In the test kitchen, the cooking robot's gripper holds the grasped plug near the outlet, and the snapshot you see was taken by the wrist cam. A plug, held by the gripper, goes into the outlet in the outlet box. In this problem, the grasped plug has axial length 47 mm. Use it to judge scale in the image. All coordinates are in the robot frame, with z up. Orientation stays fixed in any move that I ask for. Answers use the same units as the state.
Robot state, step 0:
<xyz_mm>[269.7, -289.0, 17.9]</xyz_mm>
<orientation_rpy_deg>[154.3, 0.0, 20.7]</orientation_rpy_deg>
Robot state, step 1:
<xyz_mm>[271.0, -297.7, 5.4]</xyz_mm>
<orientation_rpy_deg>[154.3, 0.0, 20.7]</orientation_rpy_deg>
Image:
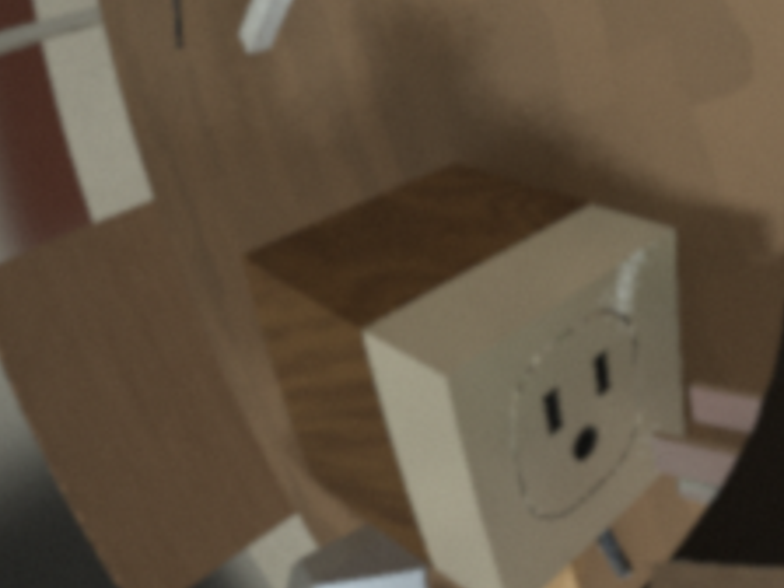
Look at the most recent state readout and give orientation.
[154.3, 0.0, 20.7]
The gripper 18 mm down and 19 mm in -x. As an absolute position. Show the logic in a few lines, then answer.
Now at [271.0, -297.7, 5.4]
Move by [-19.0, 0.0, -18.0]
x: 271.0 - 19.0 = 252.0
y: -297.7 + 0.0 = -297.7
z: 5.4 - 18.0 = -12.6
Answer: [252.0, -297.7, -12.6]
